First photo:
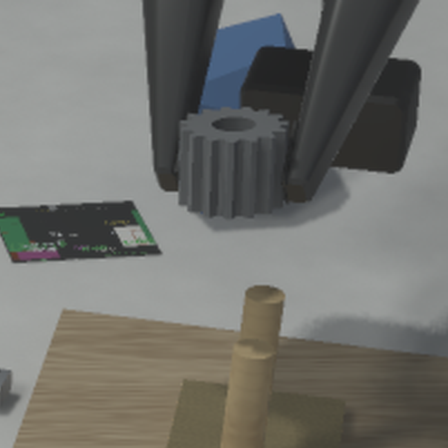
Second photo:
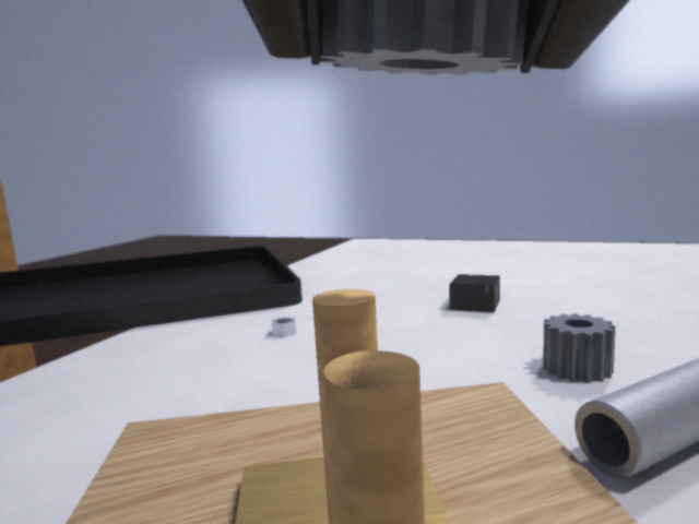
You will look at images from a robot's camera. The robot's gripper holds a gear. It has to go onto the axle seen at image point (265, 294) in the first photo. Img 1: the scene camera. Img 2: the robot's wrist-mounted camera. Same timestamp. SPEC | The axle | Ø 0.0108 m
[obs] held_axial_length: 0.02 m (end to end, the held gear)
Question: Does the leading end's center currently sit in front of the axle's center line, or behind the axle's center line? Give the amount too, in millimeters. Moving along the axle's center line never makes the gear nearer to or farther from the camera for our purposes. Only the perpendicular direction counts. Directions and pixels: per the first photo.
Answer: 18.7 mm in front

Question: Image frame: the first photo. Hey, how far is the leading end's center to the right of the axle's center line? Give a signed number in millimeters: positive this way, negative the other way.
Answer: -12.0

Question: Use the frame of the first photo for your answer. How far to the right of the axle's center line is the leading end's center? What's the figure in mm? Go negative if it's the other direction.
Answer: -12.0

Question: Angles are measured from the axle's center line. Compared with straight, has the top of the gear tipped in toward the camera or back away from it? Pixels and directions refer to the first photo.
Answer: It has tipped 4 degrees back away from the camera.

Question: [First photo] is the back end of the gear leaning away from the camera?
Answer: yes

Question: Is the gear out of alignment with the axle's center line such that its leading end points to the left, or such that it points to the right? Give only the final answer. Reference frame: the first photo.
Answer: right

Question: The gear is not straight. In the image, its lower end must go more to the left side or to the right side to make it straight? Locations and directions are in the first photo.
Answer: left

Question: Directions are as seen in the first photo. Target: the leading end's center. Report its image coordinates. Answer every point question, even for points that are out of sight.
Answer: (231,200)

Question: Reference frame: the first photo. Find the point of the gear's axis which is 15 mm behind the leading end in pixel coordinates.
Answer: (233,144)

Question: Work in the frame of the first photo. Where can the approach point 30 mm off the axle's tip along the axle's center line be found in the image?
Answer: (278,193)

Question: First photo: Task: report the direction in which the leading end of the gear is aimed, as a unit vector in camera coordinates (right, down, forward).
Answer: [0.05, 0.85, 0.52]

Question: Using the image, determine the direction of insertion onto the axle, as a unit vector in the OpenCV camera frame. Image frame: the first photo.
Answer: [-0.01, 0.81, 0.58]

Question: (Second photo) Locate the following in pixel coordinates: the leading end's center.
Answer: (418,64)

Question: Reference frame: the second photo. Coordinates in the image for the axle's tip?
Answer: (371,368)

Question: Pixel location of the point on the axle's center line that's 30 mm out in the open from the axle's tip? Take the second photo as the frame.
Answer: (357,90)

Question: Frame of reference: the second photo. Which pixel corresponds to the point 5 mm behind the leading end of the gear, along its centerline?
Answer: (420,25)

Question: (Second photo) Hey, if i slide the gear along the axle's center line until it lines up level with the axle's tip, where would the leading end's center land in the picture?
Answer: (425,311)

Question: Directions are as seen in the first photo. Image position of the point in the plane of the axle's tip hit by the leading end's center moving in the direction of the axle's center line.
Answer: (216,321)
